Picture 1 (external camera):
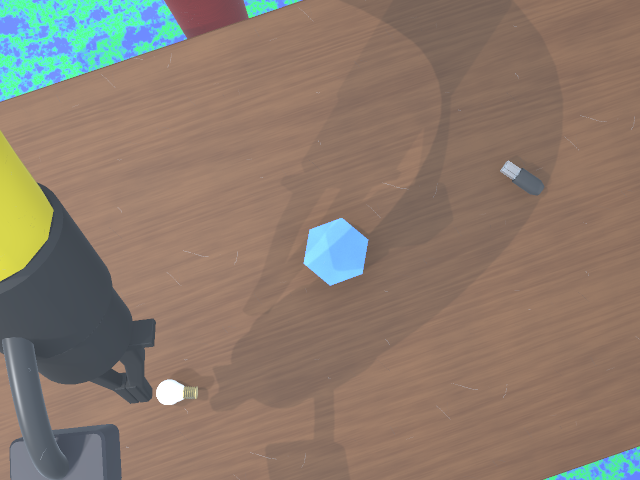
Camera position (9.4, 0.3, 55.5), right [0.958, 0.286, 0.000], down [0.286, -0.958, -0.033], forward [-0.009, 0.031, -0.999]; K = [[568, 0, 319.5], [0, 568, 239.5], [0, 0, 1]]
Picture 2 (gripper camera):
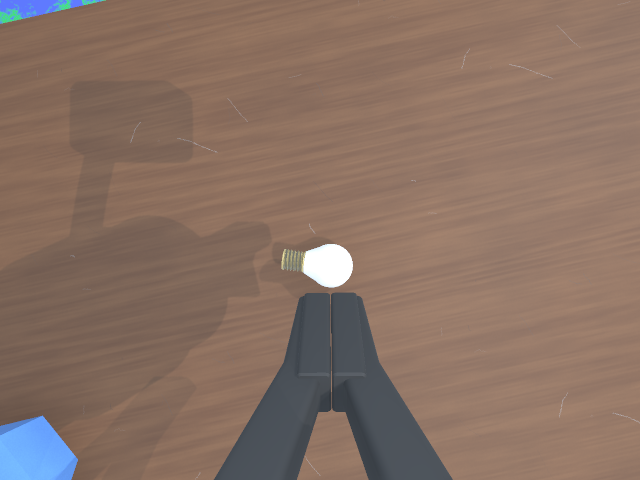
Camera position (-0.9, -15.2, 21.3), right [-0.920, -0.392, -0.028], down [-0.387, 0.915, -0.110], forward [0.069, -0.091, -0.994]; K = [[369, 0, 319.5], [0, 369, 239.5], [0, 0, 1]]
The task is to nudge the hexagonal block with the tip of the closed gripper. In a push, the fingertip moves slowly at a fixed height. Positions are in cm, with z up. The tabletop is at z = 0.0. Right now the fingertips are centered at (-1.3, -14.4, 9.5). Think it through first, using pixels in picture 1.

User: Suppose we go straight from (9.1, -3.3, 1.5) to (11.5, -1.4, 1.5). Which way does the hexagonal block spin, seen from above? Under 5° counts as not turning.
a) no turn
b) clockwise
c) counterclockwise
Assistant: Center of mass: (335, 251)
Path: (305, 293) to (335, 281)
Looking along the push, its line passes 2.7 cm right of the center of mass.
Pushing on the right turns it counterclockwise.
Answer: c
